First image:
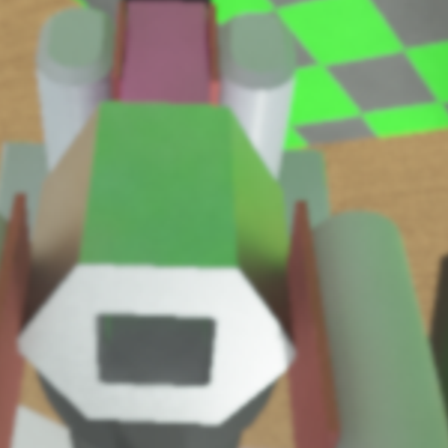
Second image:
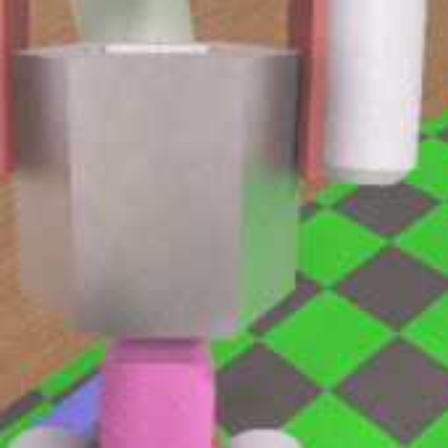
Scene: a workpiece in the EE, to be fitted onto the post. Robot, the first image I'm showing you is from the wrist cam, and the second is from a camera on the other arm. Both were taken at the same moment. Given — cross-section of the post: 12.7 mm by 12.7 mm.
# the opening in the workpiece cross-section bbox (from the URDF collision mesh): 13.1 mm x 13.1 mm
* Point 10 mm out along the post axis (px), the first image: (162, 218)
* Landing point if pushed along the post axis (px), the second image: (156, 340)
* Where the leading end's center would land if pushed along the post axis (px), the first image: (163, 155)
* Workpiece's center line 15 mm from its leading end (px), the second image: (157, 160)
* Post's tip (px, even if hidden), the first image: (163, 168)

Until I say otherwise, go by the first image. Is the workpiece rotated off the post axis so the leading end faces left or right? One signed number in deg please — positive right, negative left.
1
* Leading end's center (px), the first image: (162, 185)
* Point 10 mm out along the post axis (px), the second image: (158, 263)

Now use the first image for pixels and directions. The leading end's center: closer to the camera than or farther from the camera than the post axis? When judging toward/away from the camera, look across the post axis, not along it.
Closer

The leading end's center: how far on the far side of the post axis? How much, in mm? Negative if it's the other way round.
-2.2
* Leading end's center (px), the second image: (157, 291)
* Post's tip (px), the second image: (157, 348)
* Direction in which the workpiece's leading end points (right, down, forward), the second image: [0.00, 0.89, 0.45]
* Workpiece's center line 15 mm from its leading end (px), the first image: (159, 271)

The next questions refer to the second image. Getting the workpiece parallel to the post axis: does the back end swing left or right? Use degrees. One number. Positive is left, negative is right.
-1
